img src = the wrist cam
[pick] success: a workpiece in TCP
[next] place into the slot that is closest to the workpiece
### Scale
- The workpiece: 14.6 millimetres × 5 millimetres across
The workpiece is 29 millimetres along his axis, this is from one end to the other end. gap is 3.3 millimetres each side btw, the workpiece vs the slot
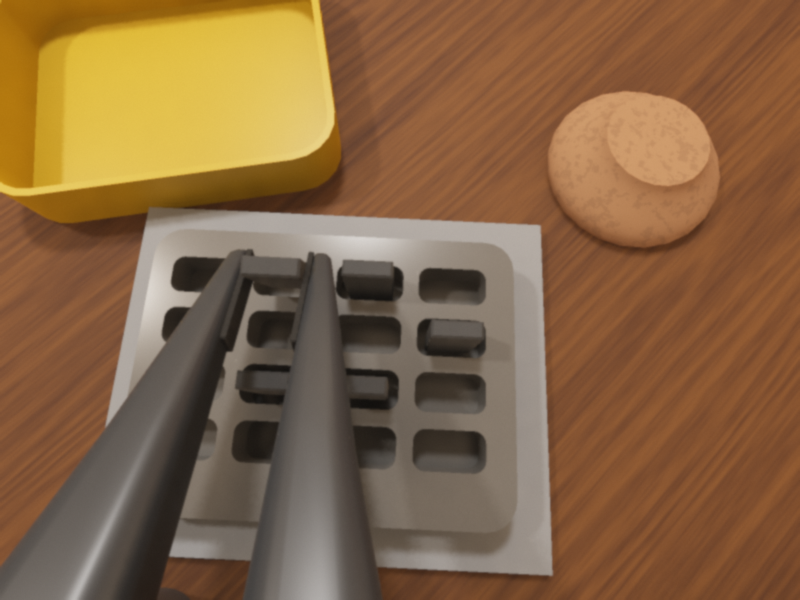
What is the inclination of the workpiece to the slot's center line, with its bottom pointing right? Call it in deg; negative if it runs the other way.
1
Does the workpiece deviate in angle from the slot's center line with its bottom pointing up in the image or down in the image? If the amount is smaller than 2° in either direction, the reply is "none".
Up
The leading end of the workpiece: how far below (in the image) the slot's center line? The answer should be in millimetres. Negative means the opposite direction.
2.1
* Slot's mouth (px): [287, 278]
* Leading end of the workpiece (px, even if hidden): [295, 280]
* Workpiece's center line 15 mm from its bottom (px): [283, 274]
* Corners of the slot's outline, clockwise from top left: [256, 259], [322, 262], [319, 298], [251, 294]
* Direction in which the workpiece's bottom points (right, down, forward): [0.00, 0.09, 1.00]
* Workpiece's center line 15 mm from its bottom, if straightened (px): [284, 265]
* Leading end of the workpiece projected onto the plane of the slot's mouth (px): [299, 285]
